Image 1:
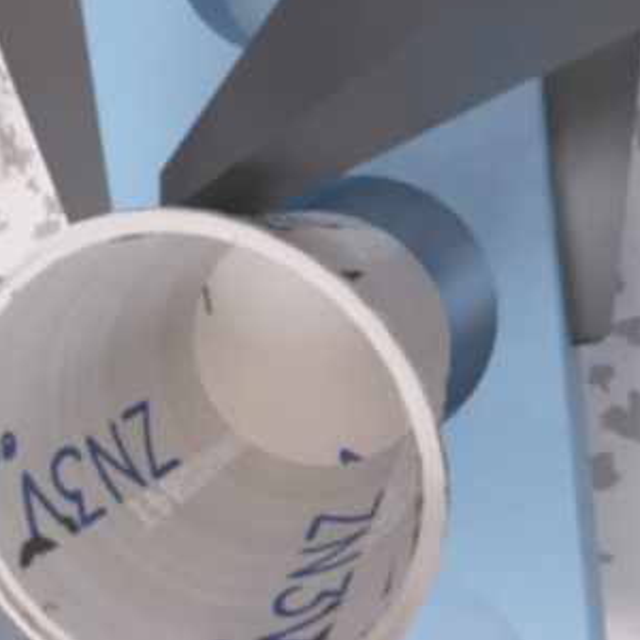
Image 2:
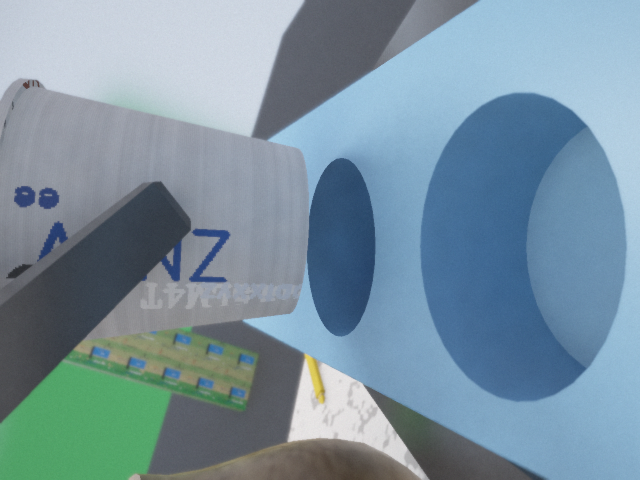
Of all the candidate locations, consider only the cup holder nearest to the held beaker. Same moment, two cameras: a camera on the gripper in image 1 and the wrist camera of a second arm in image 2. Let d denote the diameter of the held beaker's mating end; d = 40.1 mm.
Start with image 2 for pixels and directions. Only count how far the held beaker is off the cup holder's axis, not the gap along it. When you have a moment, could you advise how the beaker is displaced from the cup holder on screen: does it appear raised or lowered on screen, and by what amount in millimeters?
Raised, 4 mm

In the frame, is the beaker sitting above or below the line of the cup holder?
Above

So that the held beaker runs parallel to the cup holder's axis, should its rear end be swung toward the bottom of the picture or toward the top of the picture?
down

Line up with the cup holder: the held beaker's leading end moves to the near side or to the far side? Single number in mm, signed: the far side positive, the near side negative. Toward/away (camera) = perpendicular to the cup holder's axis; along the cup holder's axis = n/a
-3

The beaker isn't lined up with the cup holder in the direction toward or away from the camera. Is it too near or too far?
Too far

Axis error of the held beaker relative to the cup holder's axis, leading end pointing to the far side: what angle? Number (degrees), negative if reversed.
-7

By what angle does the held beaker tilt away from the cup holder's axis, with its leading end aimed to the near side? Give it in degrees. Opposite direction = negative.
7
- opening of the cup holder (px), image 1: [352, 316]
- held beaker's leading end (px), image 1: [313, 345]
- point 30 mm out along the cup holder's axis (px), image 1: [302, 339]
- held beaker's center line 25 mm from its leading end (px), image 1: [263, 392]
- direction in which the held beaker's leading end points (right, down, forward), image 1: [0.44, -0.33, 0.83]
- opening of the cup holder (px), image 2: [336, 246]
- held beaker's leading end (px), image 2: [291, 230]
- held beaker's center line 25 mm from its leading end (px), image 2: [186, 225]
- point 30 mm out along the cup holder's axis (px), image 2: [213, 245]
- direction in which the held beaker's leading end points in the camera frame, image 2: [0.97, 0.05, 0.23]
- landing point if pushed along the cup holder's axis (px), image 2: [332, 231]
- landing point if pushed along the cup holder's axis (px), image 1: [330, 336]

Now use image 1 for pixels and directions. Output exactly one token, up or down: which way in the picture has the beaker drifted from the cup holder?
down

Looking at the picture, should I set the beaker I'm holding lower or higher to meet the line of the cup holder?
higher
